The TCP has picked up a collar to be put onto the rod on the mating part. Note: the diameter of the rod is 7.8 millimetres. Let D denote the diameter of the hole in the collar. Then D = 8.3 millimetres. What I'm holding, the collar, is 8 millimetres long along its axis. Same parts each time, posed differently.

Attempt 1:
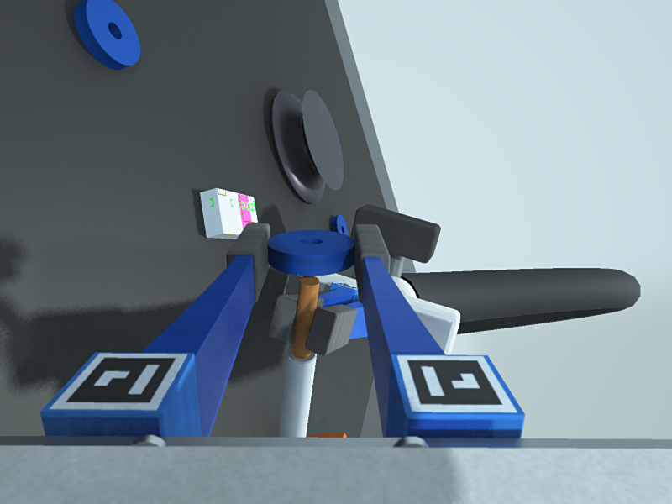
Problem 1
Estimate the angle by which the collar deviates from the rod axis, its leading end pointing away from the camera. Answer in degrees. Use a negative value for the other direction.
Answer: -9
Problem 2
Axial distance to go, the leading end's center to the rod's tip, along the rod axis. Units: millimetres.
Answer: 8 mm

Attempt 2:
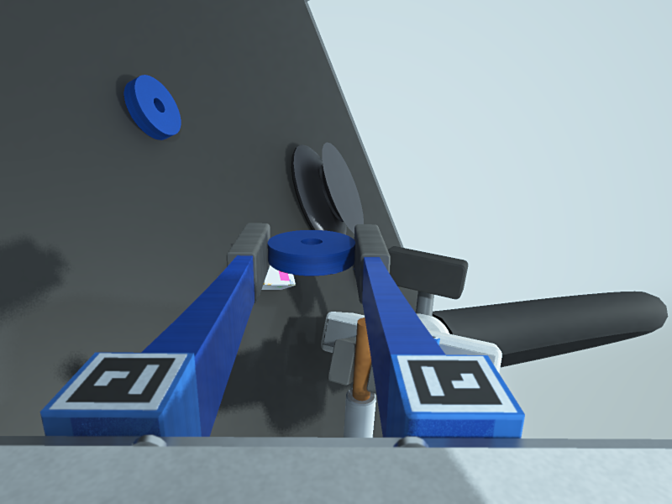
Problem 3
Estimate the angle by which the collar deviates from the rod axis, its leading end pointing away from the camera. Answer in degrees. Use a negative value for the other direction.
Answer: -3
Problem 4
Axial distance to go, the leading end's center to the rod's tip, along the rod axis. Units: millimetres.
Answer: 26 mm

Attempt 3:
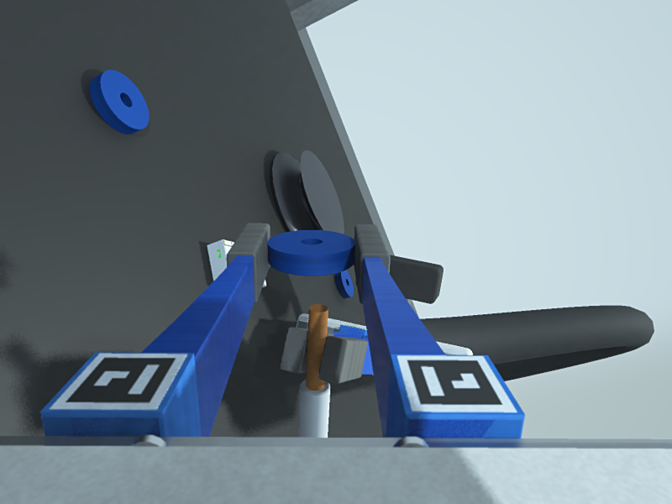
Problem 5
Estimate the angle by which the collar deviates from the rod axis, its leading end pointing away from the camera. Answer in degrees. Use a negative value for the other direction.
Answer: 0
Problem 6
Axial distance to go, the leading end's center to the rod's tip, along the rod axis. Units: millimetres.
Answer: 20 mm

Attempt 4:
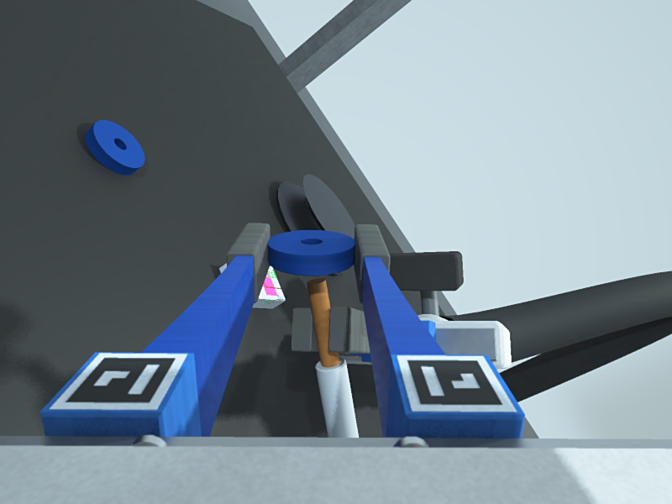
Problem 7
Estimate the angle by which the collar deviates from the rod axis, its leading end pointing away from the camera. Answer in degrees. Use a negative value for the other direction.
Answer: 7
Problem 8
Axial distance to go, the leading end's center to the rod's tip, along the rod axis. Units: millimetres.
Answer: 10 mm

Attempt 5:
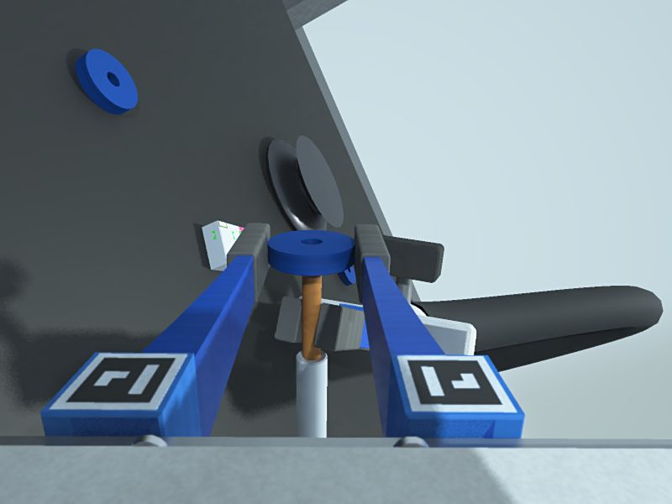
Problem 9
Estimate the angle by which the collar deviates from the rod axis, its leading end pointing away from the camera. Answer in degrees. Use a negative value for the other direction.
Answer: 0
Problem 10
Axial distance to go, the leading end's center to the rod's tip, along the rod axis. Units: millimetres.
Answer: 6 mm

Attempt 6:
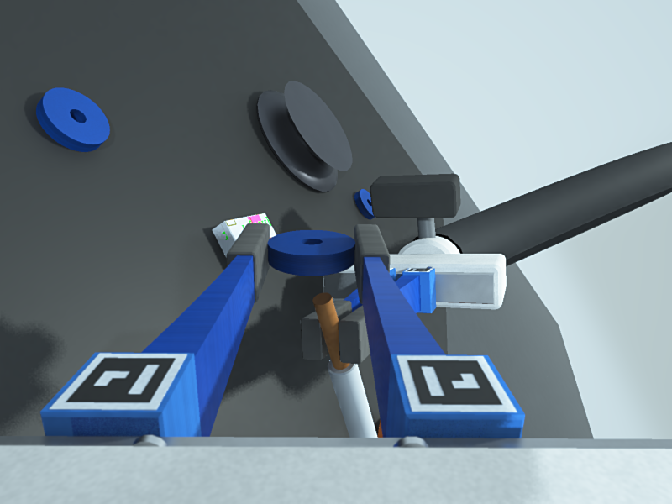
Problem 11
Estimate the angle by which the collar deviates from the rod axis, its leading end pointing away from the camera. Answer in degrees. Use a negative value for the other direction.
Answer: -11
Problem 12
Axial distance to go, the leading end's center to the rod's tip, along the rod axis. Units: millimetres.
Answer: 16 mm

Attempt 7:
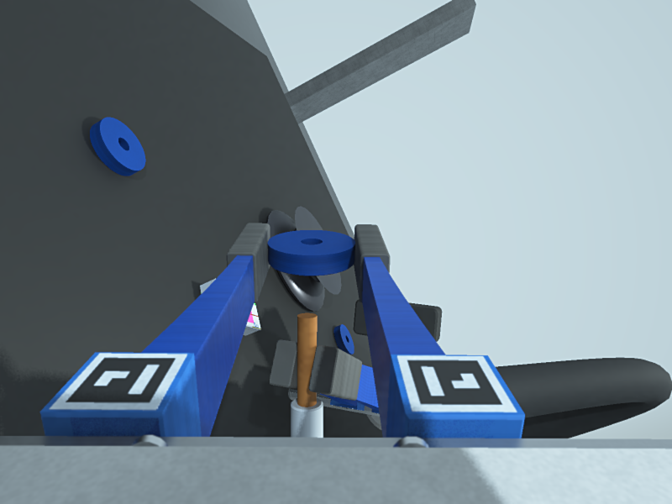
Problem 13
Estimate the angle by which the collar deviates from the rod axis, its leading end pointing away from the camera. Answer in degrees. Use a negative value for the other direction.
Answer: 11
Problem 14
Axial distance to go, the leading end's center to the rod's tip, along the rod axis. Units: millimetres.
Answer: 22 mm

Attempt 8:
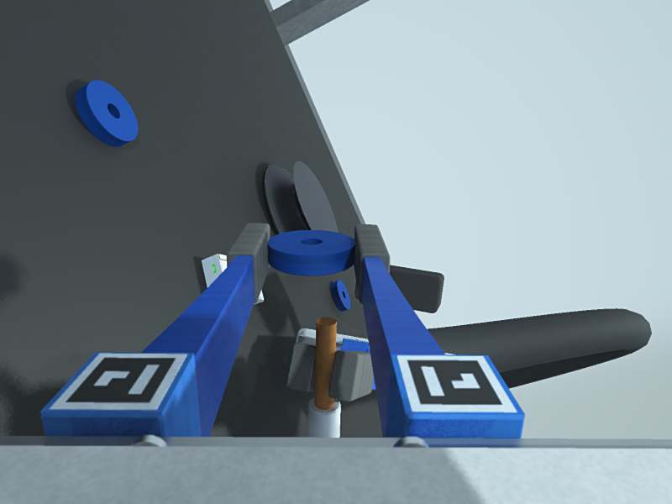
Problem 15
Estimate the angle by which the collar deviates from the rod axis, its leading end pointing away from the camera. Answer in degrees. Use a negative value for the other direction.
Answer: 2
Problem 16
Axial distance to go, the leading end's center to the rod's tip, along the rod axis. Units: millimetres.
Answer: 20 mm
